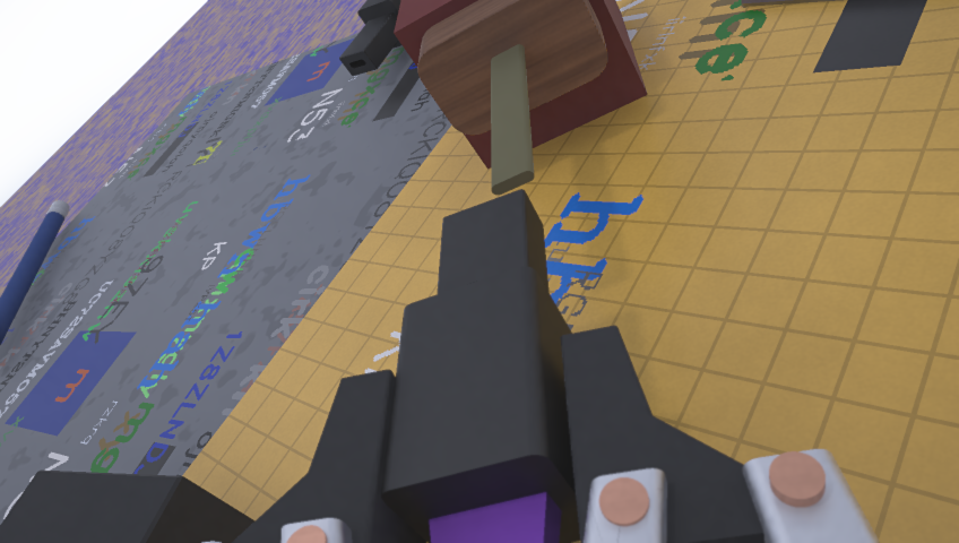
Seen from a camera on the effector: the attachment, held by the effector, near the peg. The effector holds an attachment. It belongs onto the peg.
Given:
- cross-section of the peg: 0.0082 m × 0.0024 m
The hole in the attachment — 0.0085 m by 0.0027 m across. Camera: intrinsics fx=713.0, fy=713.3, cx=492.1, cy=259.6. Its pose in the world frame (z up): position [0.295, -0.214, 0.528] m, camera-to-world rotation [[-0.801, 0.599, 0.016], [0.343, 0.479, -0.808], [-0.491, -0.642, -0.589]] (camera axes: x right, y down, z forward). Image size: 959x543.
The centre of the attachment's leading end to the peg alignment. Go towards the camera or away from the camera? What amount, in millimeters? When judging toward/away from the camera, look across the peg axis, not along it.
towards, 2 mm

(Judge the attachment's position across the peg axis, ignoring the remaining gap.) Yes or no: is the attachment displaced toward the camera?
No

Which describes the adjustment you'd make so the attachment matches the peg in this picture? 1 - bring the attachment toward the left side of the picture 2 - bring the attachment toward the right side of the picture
2

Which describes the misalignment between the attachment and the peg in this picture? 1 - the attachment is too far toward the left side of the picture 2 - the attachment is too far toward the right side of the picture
1

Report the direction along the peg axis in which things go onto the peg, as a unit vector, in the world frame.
[-0.39, -0.92, 0.00]

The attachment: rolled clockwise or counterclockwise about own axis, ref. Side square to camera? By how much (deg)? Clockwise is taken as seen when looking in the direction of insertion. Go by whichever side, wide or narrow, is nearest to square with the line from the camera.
counterclockwise, 24°

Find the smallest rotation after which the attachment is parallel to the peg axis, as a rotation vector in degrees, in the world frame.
[0, 0, 0]

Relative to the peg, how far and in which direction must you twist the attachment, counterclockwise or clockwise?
Twist it 5° counterclockwise.

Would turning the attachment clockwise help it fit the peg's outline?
No.

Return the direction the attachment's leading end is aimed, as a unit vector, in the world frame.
[-0.39, -0.92, 0.00]

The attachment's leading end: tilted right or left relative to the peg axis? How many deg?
0°

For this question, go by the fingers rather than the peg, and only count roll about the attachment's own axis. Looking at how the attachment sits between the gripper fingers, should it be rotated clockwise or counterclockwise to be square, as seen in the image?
Clockwise

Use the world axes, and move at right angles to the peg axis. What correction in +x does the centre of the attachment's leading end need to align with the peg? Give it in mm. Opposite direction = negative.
-4

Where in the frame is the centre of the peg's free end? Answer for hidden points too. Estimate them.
(512, 183)

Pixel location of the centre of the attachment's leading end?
(493, 221)

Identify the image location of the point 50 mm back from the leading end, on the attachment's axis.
(494, 495)

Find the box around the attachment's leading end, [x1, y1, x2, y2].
[441, 186, 544, 253]

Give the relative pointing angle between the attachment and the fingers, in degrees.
0°

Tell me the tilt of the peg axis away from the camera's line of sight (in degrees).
36°

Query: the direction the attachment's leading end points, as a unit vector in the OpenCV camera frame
[0.00, -0.68, 0.74]

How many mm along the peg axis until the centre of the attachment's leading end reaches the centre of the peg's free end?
8 mm

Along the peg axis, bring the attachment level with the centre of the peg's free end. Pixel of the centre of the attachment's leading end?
(493, 194)

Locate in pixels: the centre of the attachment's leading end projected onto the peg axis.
(513, 210)
